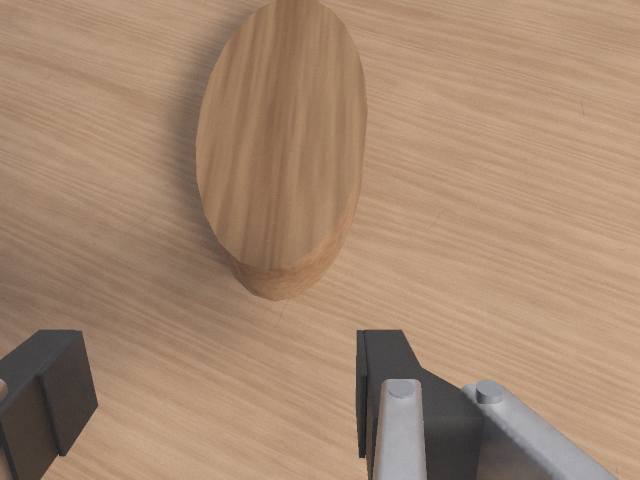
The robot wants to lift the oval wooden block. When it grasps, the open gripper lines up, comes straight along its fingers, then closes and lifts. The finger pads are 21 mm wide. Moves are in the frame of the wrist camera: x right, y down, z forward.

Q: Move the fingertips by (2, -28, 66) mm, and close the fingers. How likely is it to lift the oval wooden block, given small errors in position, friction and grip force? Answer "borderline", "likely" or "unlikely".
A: borderline

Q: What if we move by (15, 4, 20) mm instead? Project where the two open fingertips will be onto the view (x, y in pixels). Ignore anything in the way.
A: (181, 365) and (407, 365)

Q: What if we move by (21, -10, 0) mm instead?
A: (182, 323) and (448, 323)

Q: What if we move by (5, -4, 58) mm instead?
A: (182, 313) and (357, 313)

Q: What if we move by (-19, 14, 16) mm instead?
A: (47, 407) and (279, 408)

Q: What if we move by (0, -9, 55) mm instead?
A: (166, 301) and (344, 301)

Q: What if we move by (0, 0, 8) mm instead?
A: (107, 359) and (353, 359)

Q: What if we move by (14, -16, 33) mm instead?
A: (190, 287) and (395, 286)
